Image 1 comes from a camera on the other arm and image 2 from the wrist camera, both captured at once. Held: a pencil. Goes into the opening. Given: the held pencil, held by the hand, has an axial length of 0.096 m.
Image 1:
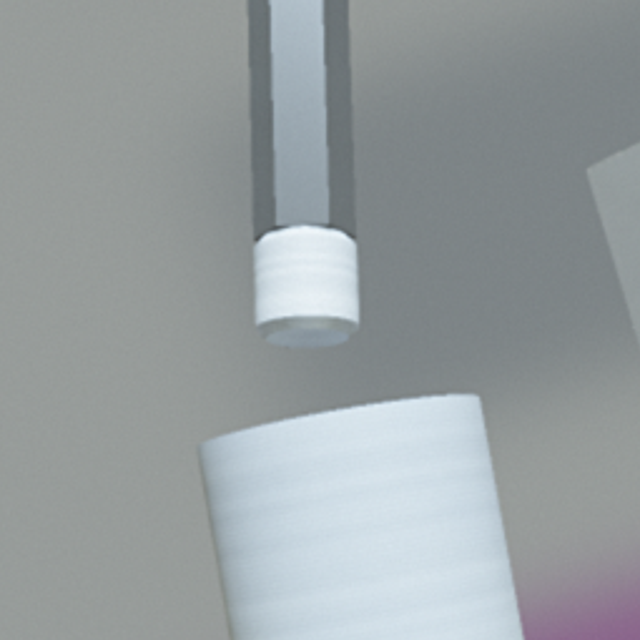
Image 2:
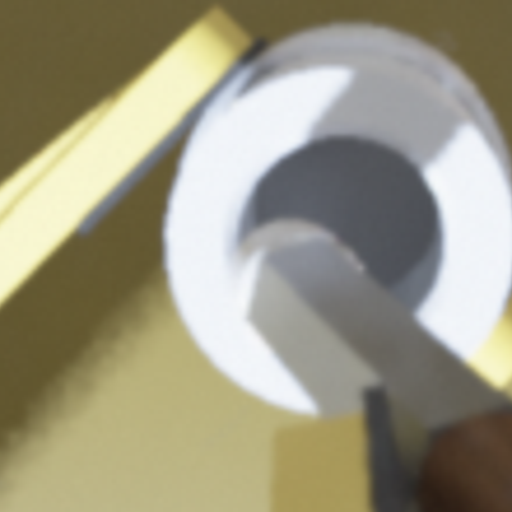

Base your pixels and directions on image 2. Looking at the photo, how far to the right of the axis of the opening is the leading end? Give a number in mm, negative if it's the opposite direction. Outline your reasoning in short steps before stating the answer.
Leading end at [287, 281], opening at [341, 241]
Gap along the axis ≈ 8.0 mm
Pushed straight in, it lands at [290, 269]
Its miss has a component of 51.4 px left
Scale that way ≈ 12.56 px/mm
Offset = 51.4 / 12.56 = 4.1 mm
So: -4.1
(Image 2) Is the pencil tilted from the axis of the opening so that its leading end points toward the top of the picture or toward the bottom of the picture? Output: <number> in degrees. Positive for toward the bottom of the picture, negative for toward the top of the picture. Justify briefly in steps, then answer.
Leading end at [287, 281]
50 mm back along its center line: [403, 399]
If it were straight, that would be at [258, 379]
The difference has a component of 23.1 px toward the bottom of the picture
At about 16.52 px/mm, that's 23.1 / 16.52 = 1.4 mm
Its tail end leans asin(1.4 / 50) = 2° that way, so its leading end points toward the top of the picture
So: -2
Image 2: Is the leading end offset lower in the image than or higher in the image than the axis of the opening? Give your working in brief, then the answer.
Leading end at [287, 281], opening at [341, 241]
Gap along the axis ≈ 8.0 mm
Pushed straight in, it lands at [290, 269]
Its miss has a component of 27.4 px toward the bottom of the picture
Scale that way ≈ 12.49 px/mm
Offset = 27.4 / 12.49 = 2.2 mm
So: lower
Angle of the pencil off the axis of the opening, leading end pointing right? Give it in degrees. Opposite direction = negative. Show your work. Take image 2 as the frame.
Leading end at [287, 281]
50 mm back along its center line: [403, 399]
If it were straight, that would be at [258, 379]
The difference has a component of 144.4 px right
At about 16.62 px/mm, that's 144.4 / 16.62 = 8.7 mm
Its tail end leans asin(8.7 / 50) = 10° that way, so its leading end points left
So: -10
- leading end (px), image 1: [307, 338]
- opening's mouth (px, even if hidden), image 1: [338, 423]
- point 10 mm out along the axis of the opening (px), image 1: [319, 321]
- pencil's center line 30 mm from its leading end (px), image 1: [298, 33]
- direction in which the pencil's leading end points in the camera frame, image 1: [0.04, 0.99, -0.14]
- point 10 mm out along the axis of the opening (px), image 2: [339, 255]
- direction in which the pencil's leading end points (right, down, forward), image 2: [-0.23, -0.05, 0.97]
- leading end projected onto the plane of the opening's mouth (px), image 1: [322, 422]
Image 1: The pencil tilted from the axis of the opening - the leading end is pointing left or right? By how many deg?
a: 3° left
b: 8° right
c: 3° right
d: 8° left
d
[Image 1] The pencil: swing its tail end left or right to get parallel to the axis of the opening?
left
